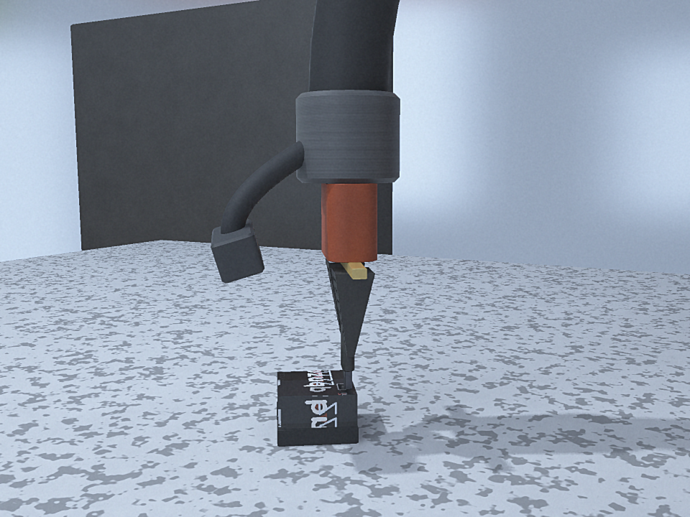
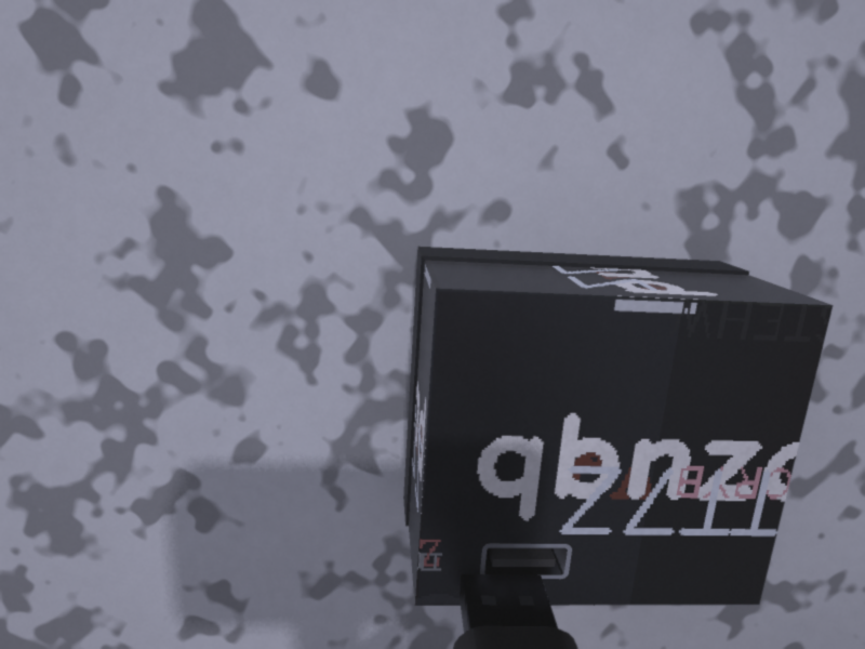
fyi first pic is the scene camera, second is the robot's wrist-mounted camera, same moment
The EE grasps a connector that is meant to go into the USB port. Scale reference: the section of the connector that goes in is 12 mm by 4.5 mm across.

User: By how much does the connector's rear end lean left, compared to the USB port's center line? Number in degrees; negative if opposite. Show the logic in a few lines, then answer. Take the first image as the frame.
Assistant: Tip at (347, 386)
10 mm back along its center line: (347, 371)
If it were straight, that would be at (347, 370)
The difference has a component of 0.0 px left
At about 1.58 px/mm, that's 0.0 / 1.58 = 0.0 mm
Its rear end leans asin(0.0 / 10) = 0° that way
Final answer: 0

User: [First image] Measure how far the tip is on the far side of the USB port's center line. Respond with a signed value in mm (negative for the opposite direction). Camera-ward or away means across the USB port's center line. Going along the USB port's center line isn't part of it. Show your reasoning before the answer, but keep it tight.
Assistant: The first image: tip at (347, 386), USB port at (342, 386)
The second image: tip at (500, 586), USB port at (525, 561)
Let g be the gap along the axis, d the offset away from the first image's camera, and s the offset to the right in the first image
s ≈ 3.6 mm
In the first image it looks 0.3 mm out along the axis: 0.96 g + 0.3 d = 0.3
In the second image it looks -4.9 mm across the axis (right is positive): 0.88 d - 0.47 s = -4.9
Solving: g = 1.5 mm, d = -3.6 mm
Final answer: -3.6

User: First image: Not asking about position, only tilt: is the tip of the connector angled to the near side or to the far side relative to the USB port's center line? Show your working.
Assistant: If it were straight, the connector would be seen about 73° from end-on
It's seen about 71° from end-on
Its rear end leans 73 - 71 = 2° to the near side, so its tip points to the far side
Final answer: Far side

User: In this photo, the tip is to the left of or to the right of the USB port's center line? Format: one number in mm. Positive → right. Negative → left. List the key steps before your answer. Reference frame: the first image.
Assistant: Tip at (347, 386), USB port at (342, 386)
Gap along the axis ≈ 1.4 mm
Pushed straight in, it lands at (347, 388)
Its miss has a component of 5.7 px right
Scale that way ≈ 1.57 px/mm
Offset = 5.7 / 1.57 = 3.6 mm
Final answer: 3.6
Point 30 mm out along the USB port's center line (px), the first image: (341, 340)
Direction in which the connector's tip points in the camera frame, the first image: [0.00, 0.99, 0.17]
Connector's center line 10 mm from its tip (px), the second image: (511, 637)
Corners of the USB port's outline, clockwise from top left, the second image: (486, 547), (567, 547), (563, 575), (484, 574)
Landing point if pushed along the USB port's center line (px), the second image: (498, 579)

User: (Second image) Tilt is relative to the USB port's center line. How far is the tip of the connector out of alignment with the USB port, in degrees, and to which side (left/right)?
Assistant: 2 degrees, right

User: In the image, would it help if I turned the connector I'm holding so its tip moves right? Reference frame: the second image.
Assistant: No
